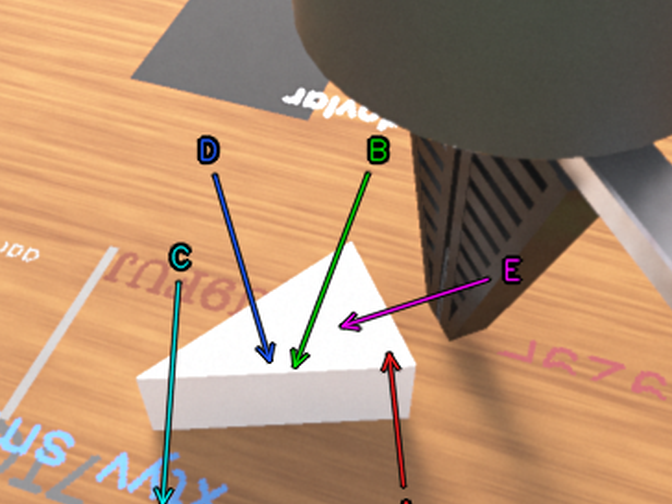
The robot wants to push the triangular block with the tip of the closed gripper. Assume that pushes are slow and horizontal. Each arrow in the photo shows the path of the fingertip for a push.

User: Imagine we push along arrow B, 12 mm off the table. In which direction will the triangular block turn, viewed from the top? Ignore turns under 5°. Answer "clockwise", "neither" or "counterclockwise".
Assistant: clockwise
